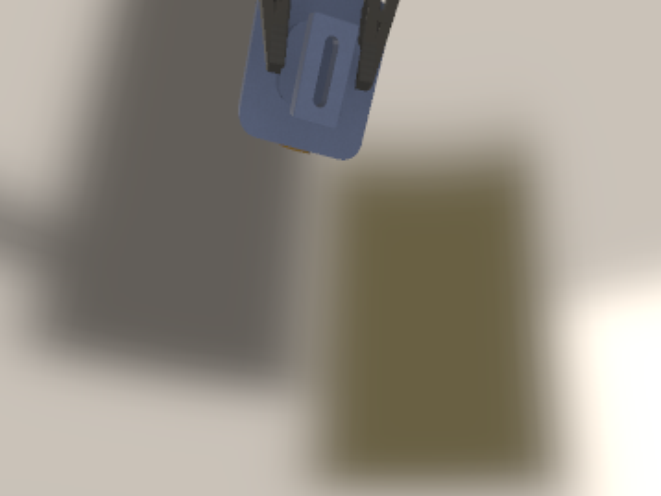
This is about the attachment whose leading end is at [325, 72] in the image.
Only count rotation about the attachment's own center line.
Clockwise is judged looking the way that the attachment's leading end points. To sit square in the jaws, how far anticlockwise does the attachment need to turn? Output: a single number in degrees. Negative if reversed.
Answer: -5
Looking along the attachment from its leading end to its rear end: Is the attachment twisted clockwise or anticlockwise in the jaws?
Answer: clockwise
